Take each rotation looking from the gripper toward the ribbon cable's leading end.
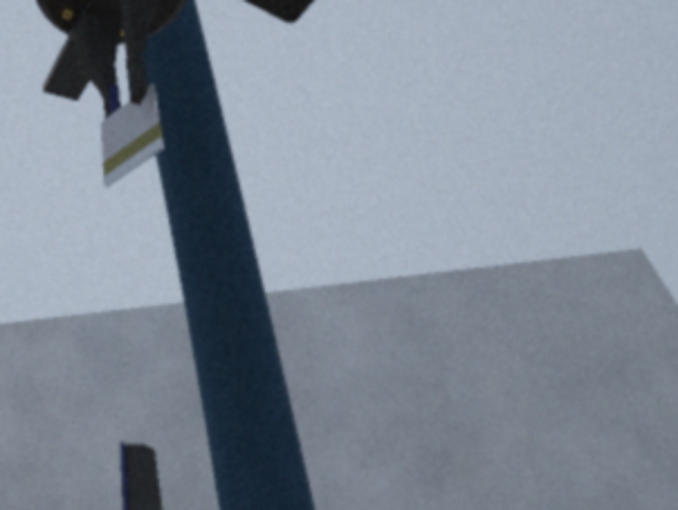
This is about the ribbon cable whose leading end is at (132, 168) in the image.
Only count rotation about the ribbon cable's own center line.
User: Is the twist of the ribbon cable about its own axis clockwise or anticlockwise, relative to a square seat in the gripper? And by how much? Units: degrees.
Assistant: Anticlockwise, 18°
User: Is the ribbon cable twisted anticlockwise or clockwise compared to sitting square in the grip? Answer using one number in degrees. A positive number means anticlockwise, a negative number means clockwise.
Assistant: 18
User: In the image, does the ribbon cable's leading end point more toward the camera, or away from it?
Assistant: Toward
